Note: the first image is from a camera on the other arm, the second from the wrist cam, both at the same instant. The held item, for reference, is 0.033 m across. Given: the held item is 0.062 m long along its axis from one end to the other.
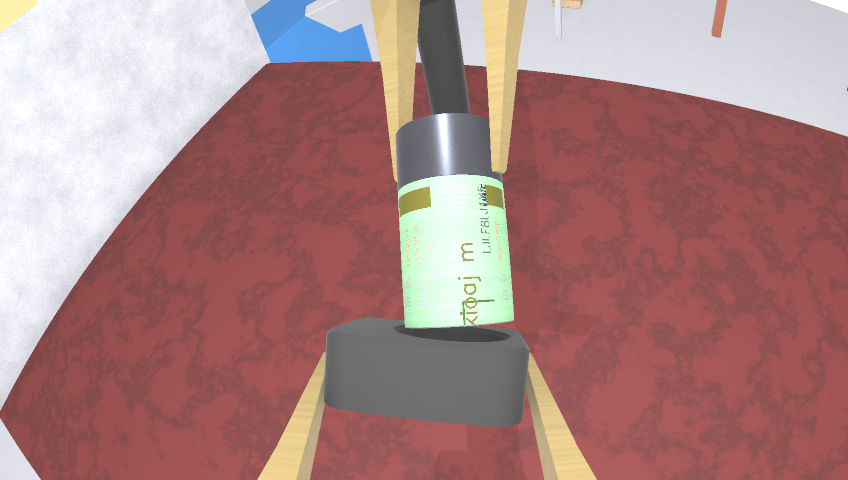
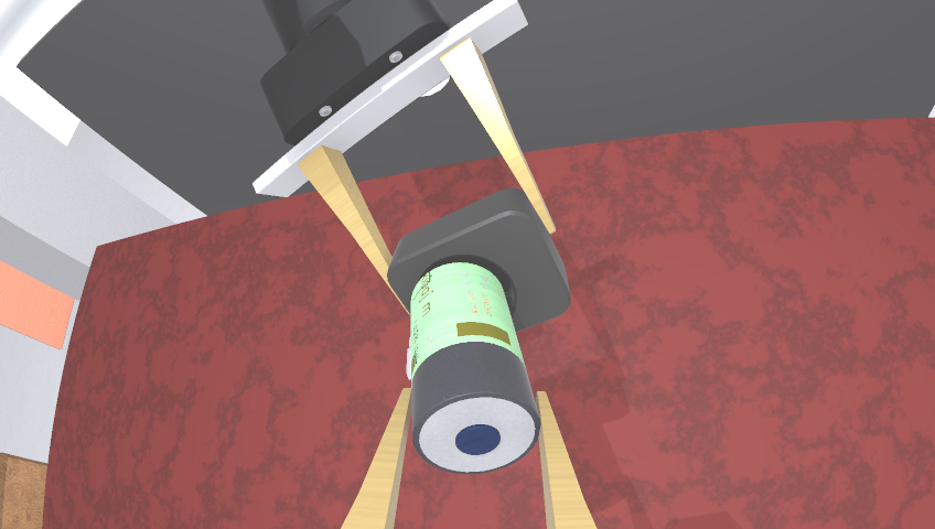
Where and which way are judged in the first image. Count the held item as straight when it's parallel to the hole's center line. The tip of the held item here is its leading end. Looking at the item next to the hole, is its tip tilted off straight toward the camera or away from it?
Its tip is tilted off toward the camera.
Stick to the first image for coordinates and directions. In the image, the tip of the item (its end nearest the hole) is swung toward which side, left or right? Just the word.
right
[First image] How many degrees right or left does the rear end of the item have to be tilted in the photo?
8° right.
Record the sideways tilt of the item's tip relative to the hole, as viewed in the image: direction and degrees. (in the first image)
Right, 8°
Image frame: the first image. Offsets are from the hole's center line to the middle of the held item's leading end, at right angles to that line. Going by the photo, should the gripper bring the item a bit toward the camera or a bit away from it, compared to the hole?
A bit away from the camera, 1.4 mm.
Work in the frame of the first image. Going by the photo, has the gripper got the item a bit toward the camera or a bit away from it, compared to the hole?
A bit toward the camera, 1.4 mm.
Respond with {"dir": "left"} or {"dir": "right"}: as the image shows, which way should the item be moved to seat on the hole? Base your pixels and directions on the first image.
{"dir": "left"}
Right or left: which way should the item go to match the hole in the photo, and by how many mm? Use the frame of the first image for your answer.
Left, 2.2 mm
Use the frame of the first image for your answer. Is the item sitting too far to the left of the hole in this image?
No
